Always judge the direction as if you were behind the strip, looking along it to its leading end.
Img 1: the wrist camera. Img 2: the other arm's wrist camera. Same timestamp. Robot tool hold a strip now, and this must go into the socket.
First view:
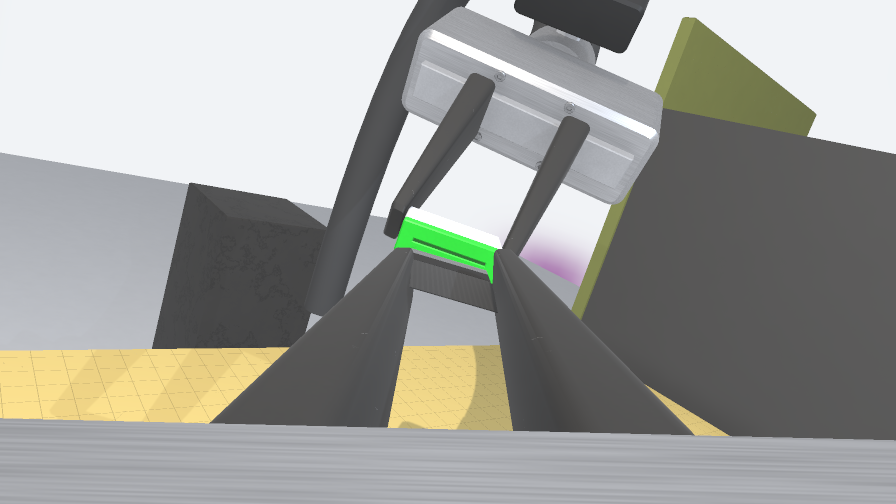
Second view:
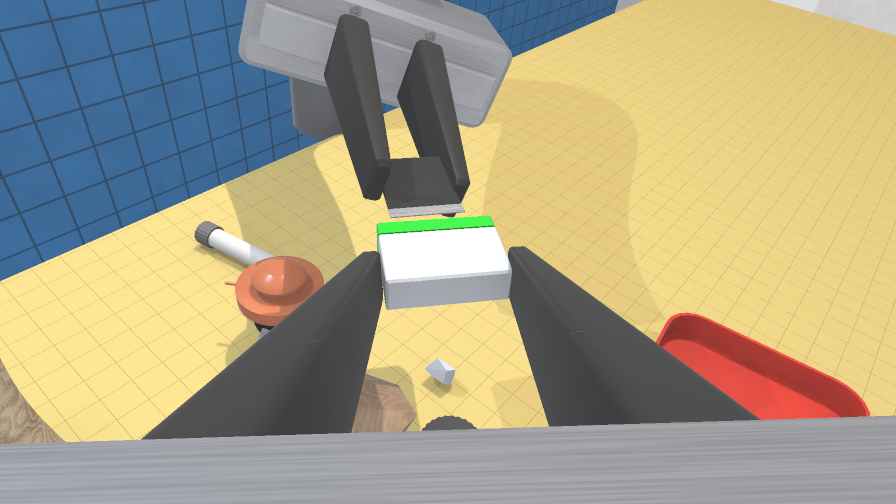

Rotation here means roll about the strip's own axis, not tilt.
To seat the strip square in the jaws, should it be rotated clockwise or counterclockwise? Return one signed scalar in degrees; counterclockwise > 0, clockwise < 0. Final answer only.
17

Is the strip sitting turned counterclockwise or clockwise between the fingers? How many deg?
clockwise, 17 degrees

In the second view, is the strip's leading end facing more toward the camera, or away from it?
toward
